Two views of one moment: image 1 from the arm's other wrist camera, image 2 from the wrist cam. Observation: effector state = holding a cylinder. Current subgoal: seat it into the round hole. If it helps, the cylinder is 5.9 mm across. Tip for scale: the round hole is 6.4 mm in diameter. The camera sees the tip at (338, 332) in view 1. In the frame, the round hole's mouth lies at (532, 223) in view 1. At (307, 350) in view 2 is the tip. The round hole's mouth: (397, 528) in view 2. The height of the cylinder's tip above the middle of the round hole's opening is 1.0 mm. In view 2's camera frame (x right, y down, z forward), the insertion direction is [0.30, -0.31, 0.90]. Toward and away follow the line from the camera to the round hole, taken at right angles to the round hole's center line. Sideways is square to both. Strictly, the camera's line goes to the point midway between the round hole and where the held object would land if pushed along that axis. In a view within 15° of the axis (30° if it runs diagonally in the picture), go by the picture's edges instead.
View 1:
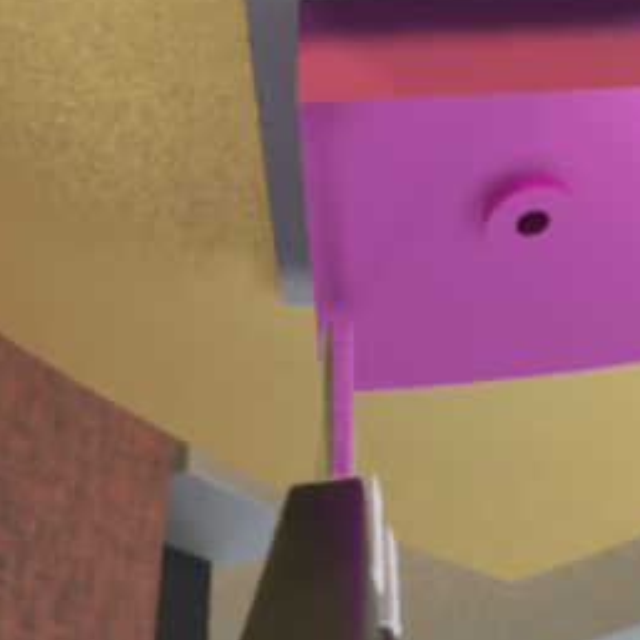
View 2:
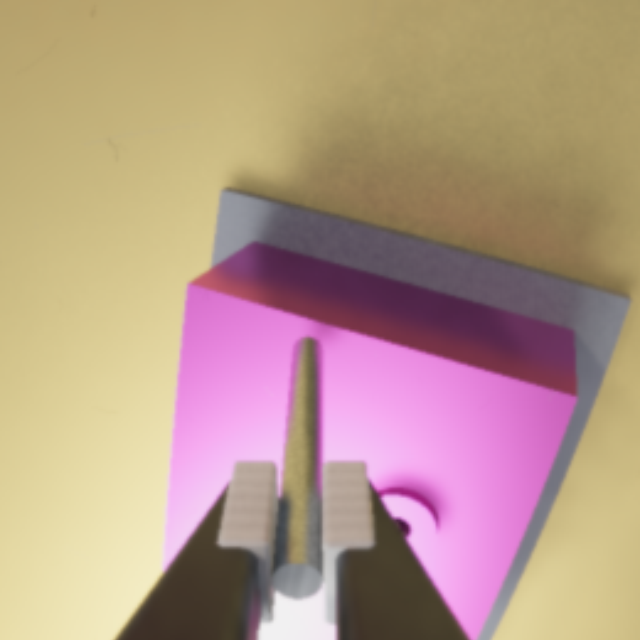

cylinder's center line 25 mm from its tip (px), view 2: (304, 414)
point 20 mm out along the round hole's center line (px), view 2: (374, 589)
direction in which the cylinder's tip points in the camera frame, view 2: [0.00, -0.34, 0.94]
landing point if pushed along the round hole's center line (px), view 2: (309, 348)
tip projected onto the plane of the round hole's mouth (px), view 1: (338, 327)
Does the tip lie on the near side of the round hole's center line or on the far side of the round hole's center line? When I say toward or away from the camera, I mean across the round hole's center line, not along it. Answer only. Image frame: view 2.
near side
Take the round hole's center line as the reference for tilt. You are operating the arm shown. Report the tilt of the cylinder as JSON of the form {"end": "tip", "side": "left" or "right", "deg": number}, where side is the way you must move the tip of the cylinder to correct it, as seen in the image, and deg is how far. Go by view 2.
{"end": "tip", "side": "right", "deg": 16}
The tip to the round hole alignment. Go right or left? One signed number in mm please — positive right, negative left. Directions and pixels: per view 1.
39
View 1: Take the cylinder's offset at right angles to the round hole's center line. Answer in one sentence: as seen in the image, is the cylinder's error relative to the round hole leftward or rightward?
Its error is leftward.
